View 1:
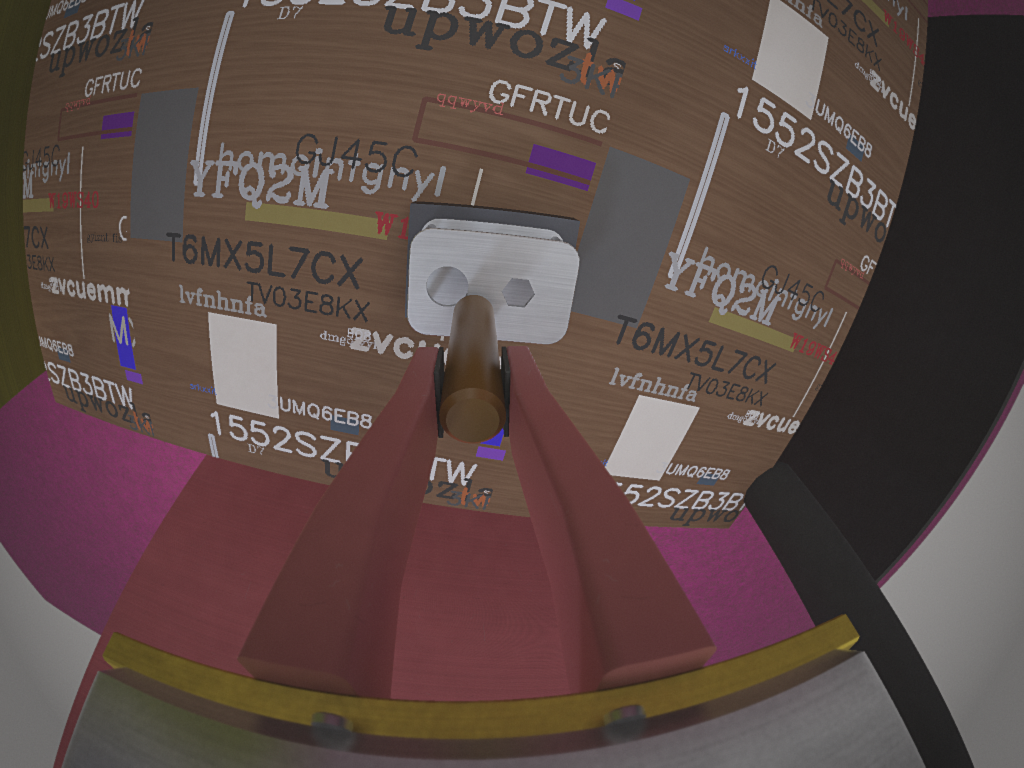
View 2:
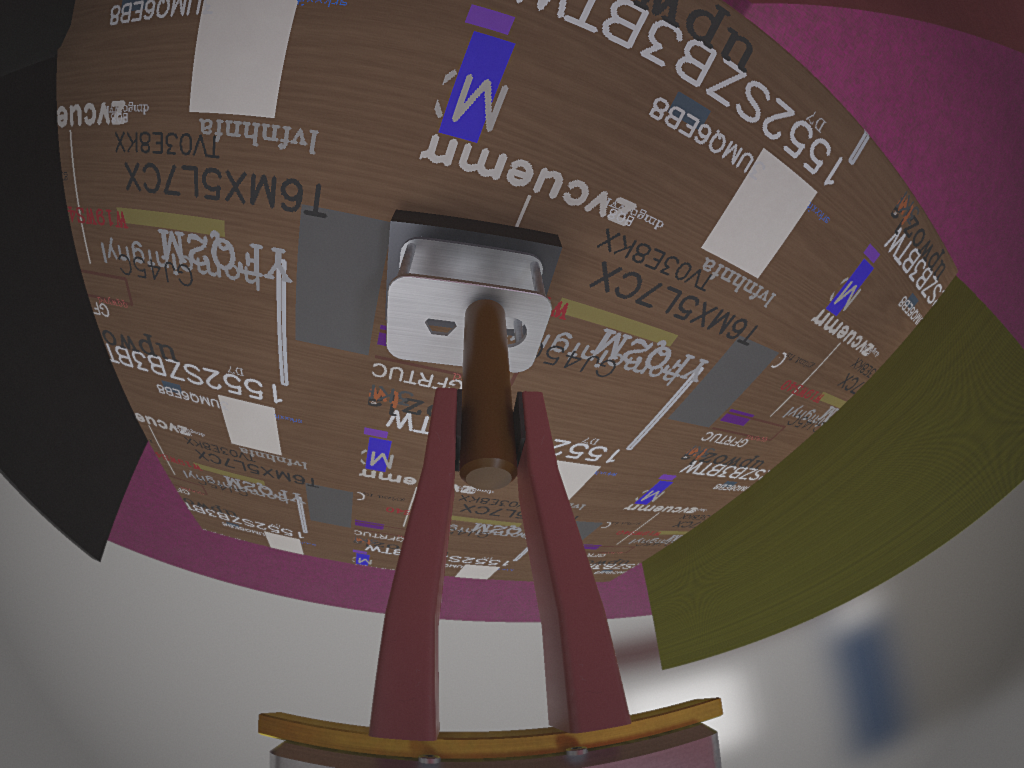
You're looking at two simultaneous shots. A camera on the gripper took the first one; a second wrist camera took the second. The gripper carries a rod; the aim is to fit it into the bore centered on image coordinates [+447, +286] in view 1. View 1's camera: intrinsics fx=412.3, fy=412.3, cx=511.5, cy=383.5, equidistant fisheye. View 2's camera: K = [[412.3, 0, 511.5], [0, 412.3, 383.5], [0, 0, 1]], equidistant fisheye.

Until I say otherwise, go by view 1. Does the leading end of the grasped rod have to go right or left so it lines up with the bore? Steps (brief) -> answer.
Tip at (473, 312), bore at (447, 286)
Gap along the axis ≈ 1.6 mm
Pushed straight in, it lands at (473, 311)
Its miss has a component of 29.1 px right
Scale that way ≈ 2.19 px/mm
Offset = 29.1 / 2.19 = 13.3 mm
=> left

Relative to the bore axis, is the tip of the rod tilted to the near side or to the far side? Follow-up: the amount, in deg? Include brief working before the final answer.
Tip at (473, 312)
50 mm back along its center line: (473, 361)
If it were straight, that would be at (473, 361)
The difference has a component of 0.0 px to the near side
At about 2.58 px/mm, that's 0.0 / 2.58 = 0.0 mm
Its rear end leans asin(0.0 / 50) = 0° that way
=> 0 deg

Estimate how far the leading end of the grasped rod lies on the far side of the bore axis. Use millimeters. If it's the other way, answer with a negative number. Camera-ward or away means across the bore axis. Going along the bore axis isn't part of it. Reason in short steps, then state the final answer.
View 1: tip at (473, 312), bore at (447, 286)
View 2: tip at (485, 313), bore at (507, 332)
Let g be the gap along the axis, d the offset away from view 1's camera, and s the offset to the right in view 1
s ≈ 13.3 mm
In view 1 it looks 8.8 mm out along the axis: 0.28 g + 0.95 d - 0.12 s = 8.8
In view 2 it looks -9.9 mm out along the axis: 0.63 g - 0.74 d - 0.23 s = -9.9
Solving: g = 1.5 mm, d = 10.5 mm
=> +10.5

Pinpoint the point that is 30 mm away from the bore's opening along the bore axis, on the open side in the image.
(442, 308)

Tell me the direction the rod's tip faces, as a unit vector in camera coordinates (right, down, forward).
[-0.08, -0.49, 0.87]

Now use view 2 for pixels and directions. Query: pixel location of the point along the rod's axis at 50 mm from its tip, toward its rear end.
(486, 393)

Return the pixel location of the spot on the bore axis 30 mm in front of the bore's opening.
(510, 376)

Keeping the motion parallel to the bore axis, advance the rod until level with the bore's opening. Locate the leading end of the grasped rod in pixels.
(485, 311)
